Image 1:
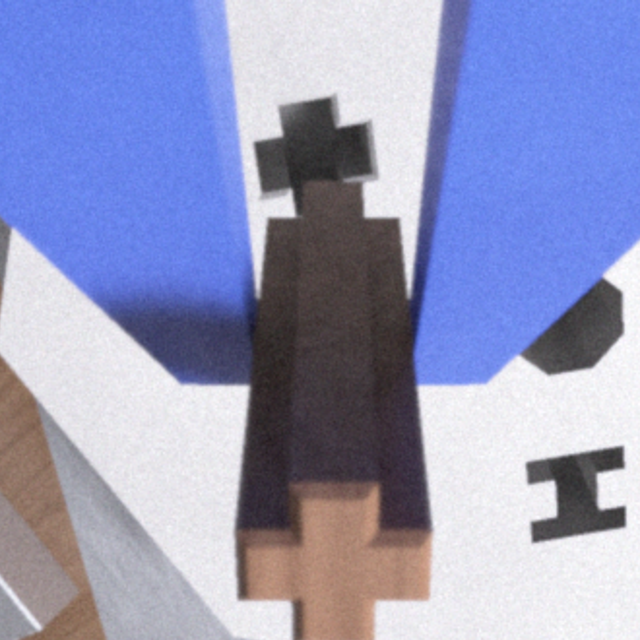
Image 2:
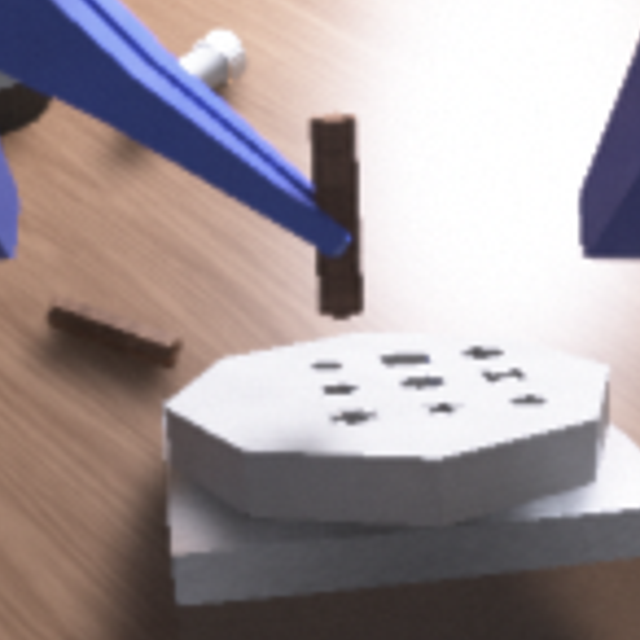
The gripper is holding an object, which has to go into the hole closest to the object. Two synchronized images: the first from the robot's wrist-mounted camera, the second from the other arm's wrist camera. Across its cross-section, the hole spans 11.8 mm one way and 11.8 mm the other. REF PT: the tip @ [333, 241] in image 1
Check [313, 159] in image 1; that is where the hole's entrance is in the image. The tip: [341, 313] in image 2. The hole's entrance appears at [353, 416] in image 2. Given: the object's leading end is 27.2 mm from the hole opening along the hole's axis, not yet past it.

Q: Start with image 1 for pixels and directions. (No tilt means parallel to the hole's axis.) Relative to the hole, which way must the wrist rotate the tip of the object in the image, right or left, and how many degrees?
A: Left, 5.1 degrees
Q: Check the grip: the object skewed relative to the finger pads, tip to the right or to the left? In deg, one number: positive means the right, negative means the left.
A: 0.0
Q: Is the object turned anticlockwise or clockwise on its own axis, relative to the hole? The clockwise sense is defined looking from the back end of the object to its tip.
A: clockwise
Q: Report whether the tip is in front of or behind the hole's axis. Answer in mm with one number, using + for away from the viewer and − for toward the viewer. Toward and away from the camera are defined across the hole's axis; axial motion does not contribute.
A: -1.8
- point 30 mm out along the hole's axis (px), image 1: [340, 273]
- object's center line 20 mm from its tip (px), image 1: [333, 344]
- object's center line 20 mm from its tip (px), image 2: [338, 235]
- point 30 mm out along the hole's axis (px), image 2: [347, 301]
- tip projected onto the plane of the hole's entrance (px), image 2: [346, 417]
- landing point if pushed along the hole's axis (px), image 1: [309, 142]
